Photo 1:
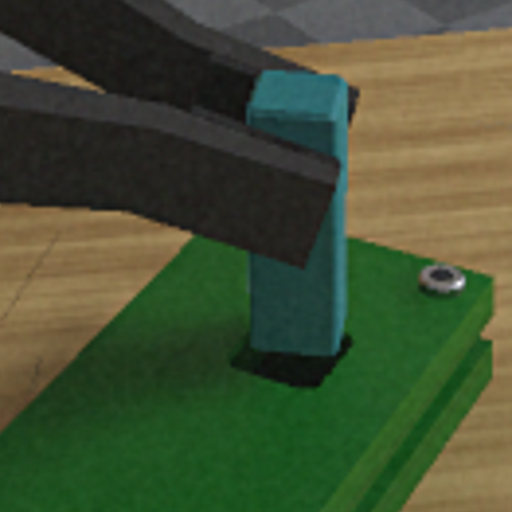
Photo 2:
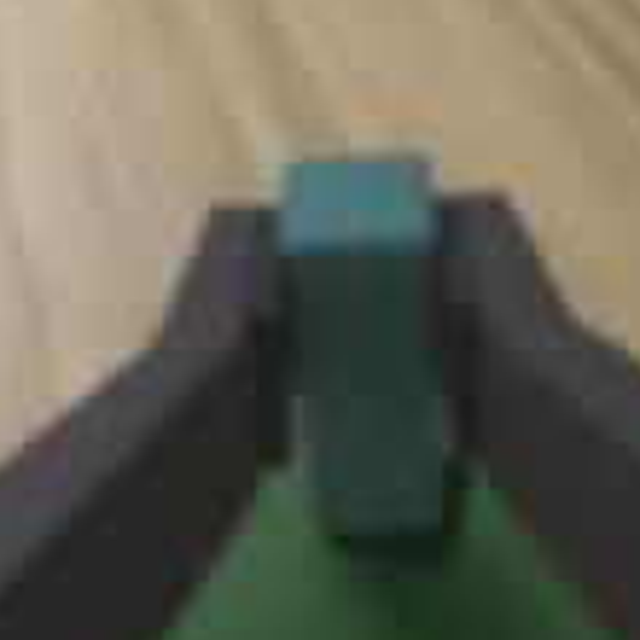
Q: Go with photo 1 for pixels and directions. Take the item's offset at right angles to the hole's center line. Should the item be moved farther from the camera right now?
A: No
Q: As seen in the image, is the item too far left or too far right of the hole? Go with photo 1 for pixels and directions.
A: Too far right
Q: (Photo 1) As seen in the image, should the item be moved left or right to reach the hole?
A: Left
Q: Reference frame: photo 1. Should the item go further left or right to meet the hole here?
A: left
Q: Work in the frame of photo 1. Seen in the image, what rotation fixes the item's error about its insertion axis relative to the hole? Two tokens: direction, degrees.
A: clockwise 18
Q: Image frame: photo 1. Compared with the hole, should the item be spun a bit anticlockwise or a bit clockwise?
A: clockwise
